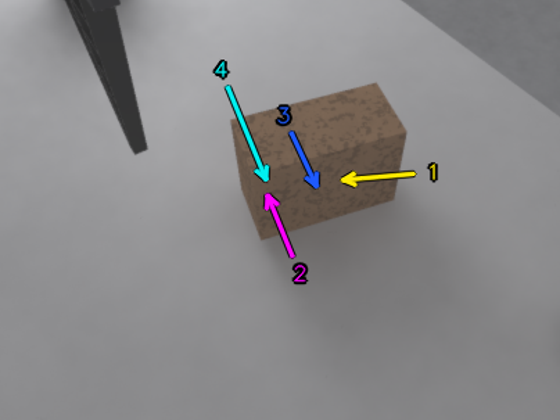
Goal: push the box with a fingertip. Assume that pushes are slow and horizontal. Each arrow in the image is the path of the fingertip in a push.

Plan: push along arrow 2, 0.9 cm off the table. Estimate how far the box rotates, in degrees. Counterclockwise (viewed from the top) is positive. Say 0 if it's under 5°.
-38

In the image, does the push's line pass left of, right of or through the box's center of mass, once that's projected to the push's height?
Left of it

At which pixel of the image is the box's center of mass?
(317, 162)

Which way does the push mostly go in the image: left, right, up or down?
up

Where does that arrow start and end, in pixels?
From (292, 256) to (267, 195)
